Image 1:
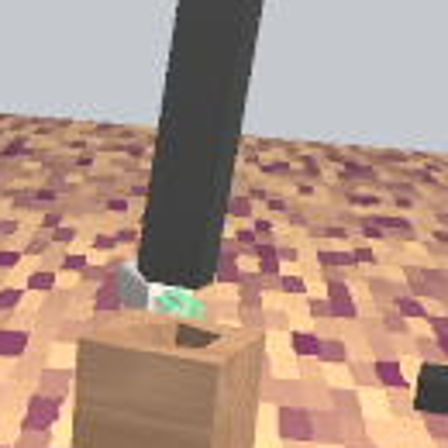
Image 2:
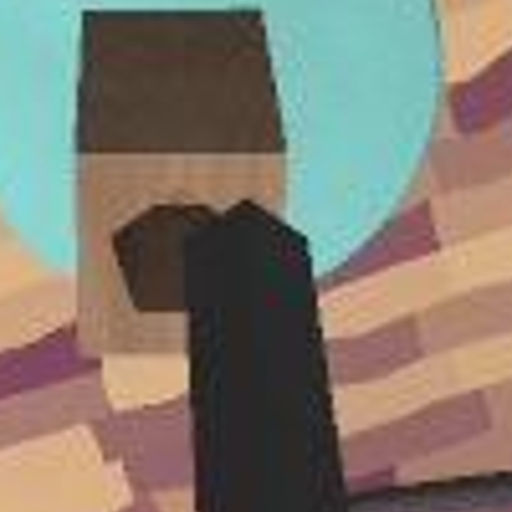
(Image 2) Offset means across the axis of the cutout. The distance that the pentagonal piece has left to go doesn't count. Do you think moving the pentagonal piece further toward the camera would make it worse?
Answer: Yes
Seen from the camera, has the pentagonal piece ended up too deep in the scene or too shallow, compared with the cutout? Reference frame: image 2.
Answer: Too shallow
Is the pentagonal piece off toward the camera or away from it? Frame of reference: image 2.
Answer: toward
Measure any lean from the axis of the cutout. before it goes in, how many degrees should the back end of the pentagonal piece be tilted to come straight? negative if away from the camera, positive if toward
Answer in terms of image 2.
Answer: +5°
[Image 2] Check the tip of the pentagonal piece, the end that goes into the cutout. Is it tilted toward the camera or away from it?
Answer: Toward the camera
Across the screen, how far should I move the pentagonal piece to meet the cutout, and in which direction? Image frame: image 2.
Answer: 7.5 mm to the left
